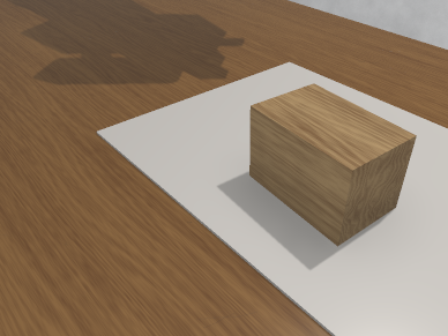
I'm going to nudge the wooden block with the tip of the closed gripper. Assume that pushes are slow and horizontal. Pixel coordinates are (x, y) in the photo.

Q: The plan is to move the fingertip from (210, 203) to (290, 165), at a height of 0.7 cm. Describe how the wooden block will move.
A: It slides, and turns clockwise by about 55° (seen from above).
